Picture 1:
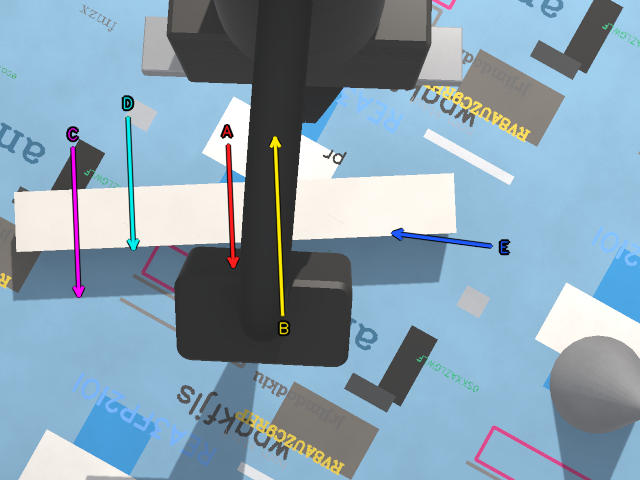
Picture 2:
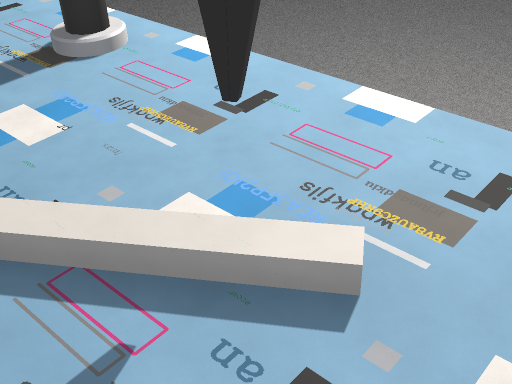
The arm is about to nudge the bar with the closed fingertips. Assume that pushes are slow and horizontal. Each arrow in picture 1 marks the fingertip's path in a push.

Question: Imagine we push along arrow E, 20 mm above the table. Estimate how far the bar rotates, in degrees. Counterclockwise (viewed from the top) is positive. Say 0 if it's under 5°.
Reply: 0

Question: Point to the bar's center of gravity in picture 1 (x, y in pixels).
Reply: (237, 213)
